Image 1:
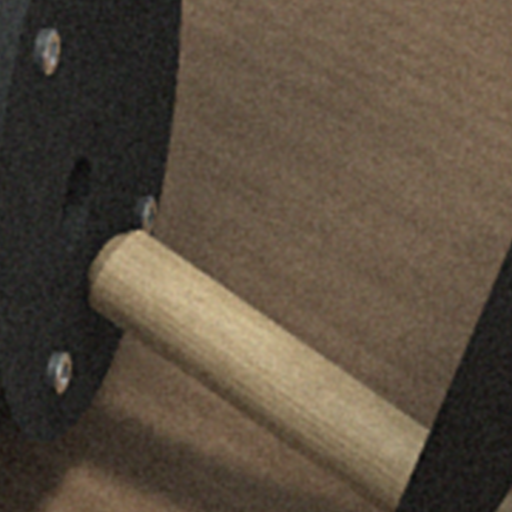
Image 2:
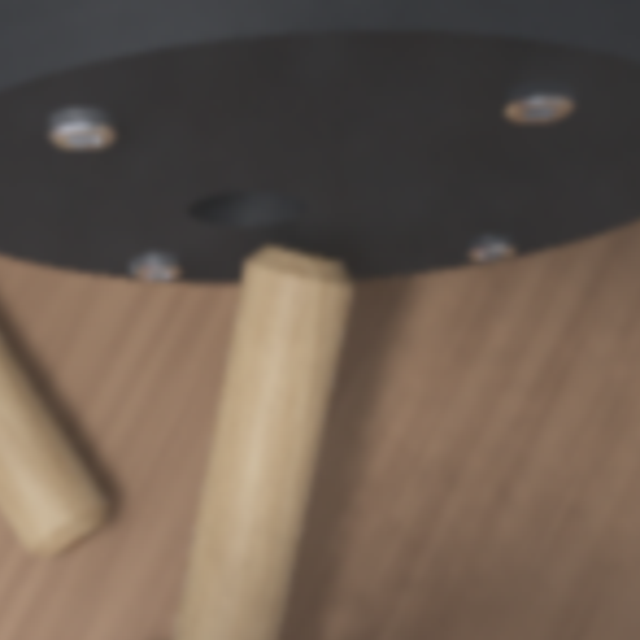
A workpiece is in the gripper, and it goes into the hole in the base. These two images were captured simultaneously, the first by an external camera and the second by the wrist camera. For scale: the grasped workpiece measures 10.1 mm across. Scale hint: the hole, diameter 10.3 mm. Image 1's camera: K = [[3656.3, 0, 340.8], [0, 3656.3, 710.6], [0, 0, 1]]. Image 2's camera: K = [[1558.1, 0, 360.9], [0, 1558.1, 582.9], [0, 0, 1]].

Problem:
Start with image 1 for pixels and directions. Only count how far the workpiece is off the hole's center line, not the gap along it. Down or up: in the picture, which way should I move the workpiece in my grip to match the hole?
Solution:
up
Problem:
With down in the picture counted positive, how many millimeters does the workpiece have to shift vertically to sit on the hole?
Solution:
-5.6 mm
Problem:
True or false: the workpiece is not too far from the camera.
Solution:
False
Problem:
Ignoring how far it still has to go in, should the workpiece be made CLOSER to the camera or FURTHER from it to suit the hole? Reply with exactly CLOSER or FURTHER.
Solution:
CLOSER
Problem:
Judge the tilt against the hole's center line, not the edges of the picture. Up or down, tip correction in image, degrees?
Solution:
Down 24°
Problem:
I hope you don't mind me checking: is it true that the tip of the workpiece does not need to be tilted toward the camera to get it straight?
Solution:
No
